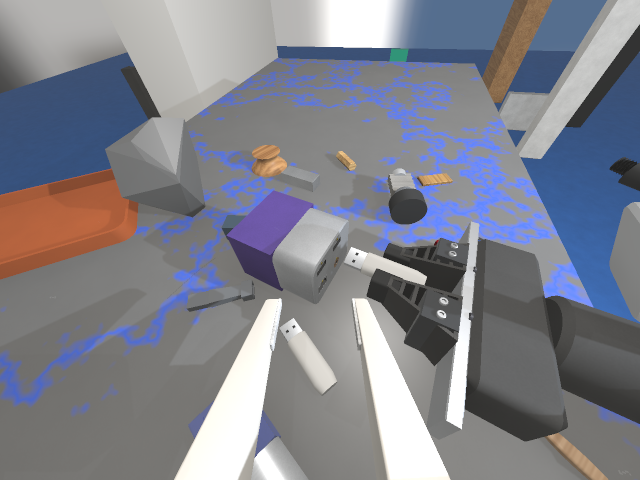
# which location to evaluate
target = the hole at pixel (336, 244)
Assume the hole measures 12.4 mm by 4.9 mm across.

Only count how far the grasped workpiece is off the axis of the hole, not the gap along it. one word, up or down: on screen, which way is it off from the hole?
down

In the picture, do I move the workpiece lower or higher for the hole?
Move it higher in the picture.

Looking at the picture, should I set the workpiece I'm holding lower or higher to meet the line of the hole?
higher

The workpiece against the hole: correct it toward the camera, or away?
away

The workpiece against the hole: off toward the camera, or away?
toward the camera

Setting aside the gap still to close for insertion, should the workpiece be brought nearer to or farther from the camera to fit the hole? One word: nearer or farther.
farther
